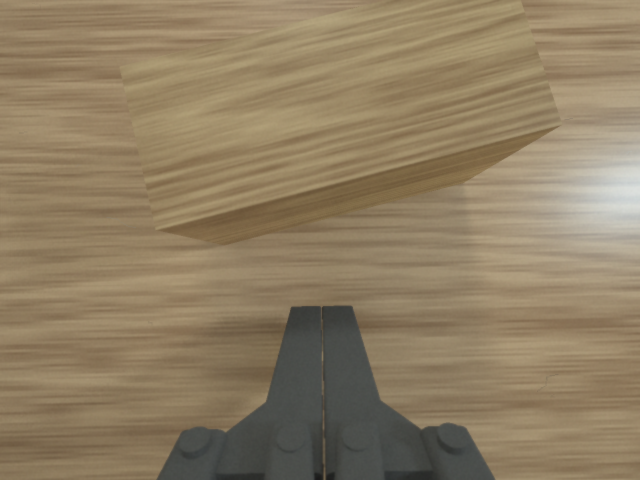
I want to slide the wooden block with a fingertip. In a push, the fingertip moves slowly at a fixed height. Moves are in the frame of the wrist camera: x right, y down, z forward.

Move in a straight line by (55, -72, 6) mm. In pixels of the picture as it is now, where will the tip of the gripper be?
(495, 104)

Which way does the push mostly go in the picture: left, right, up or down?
up

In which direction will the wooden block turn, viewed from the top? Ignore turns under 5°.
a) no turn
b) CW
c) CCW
c
